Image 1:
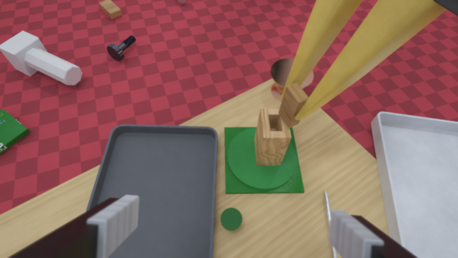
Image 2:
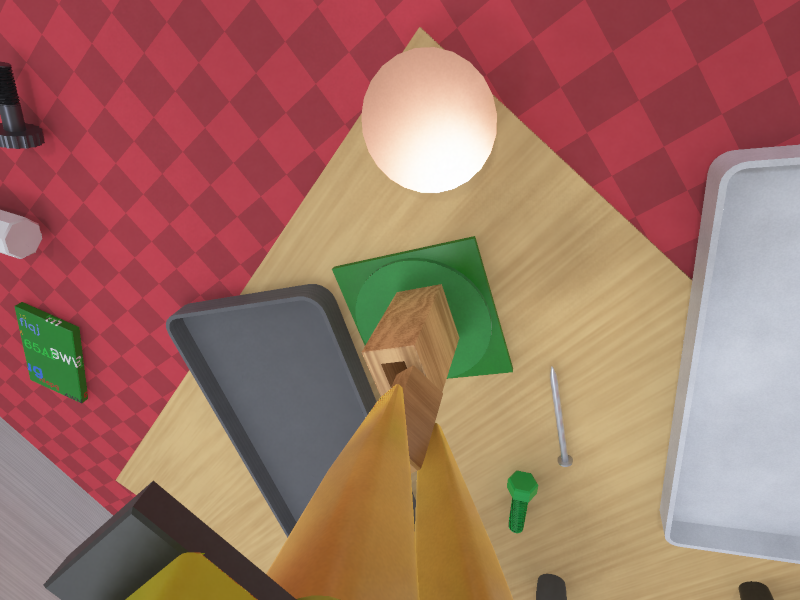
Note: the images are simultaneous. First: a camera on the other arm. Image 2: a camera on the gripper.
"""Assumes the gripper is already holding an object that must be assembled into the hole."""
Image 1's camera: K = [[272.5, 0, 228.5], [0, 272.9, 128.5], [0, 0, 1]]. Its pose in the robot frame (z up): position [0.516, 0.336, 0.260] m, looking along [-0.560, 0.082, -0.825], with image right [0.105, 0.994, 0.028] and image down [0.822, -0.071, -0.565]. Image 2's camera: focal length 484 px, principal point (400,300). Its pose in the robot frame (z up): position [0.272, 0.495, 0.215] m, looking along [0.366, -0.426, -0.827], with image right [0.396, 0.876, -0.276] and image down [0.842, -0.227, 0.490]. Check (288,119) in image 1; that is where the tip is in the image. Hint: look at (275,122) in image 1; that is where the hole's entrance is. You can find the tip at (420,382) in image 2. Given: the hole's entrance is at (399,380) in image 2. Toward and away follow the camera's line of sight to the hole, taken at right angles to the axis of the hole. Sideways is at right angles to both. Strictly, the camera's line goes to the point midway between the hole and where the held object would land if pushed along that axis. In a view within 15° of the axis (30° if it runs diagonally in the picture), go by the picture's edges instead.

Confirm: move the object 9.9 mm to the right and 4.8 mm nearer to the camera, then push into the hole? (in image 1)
Not yet. That move goes the wrong way. Swing the object's rear end 4.1° further from the camera, pivoting on its tip. Twist it 24.4° clockwise, as seen from its rear end. Move the object 9.9 mm to the left and 4.8 mm nearer to the camera. Then slide it straight in.
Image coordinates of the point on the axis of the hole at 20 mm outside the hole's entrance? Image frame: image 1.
(279,108)
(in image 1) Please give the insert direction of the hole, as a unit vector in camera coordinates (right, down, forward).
[-0.03, 0.56, 0.82]
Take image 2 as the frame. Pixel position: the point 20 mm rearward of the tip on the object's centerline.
(407,418)
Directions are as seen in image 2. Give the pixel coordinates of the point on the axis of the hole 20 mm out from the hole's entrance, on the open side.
(385,411)
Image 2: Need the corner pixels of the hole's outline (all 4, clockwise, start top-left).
(380,363), (404,361), (418,396), (395,398)
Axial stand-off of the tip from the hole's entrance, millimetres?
4.3 mm
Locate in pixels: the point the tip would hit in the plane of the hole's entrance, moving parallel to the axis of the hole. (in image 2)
(422,376)
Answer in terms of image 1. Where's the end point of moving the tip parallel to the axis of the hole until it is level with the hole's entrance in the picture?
(287,121)
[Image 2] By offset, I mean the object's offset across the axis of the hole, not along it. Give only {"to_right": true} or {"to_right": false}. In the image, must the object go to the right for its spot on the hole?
{"to_right": false}
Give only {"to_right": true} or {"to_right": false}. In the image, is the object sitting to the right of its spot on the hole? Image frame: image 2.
{"to_right": true}
